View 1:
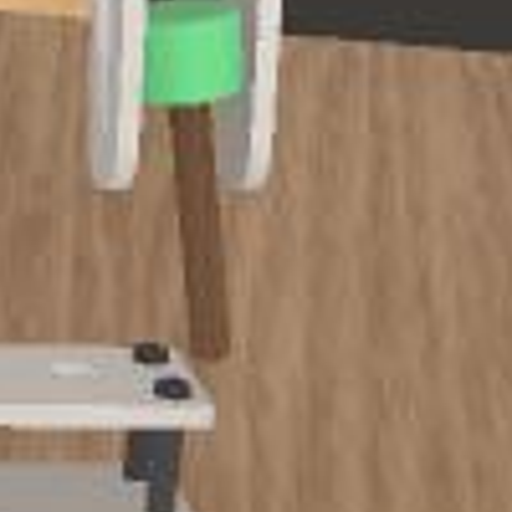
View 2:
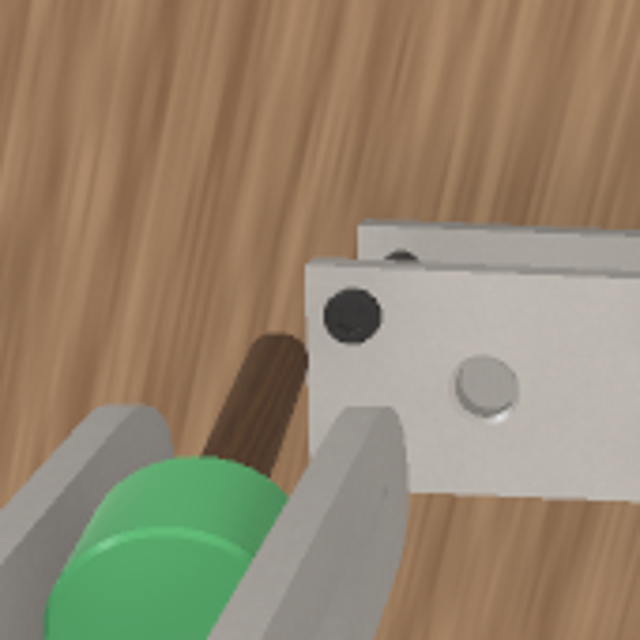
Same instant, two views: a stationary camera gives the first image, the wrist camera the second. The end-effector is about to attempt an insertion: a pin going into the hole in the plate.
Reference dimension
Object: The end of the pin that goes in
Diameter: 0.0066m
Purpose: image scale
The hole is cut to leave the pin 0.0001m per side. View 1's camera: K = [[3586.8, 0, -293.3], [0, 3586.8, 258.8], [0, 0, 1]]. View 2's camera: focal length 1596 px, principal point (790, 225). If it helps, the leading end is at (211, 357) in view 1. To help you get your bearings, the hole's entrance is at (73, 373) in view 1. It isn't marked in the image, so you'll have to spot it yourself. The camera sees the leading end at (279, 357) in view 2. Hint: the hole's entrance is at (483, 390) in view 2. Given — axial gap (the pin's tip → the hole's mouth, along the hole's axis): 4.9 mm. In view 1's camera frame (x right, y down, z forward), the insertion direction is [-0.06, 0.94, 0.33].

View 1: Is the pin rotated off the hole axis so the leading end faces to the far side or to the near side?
Near side
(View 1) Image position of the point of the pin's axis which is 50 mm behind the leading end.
(185, 59)
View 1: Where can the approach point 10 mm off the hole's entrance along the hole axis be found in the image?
(78, 316)
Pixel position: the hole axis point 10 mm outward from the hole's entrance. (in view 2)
(464, 419)
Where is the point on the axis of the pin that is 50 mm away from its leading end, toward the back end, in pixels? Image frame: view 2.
(188, 584)
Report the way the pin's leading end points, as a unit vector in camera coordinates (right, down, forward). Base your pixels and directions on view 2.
[-0.16, -0.29, 0.94]
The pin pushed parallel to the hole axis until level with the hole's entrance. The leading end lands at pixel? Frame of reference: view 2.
(293, 344)
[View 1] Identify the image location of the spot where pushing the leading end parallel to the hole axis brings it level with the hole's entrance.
(208, 385)
